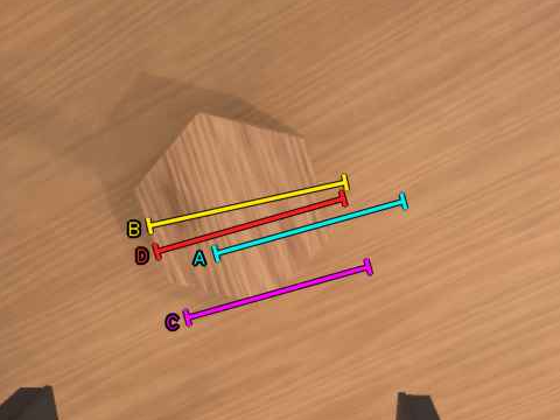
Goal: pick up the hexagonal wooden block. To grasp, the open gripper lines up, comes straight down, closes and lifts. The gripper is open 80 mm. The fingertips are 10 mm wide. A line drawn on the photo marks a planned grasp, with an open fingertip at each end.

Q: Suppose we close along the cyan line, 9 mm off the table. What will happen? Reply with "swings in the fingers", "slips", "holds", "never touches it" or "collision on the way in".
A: collision on the way in
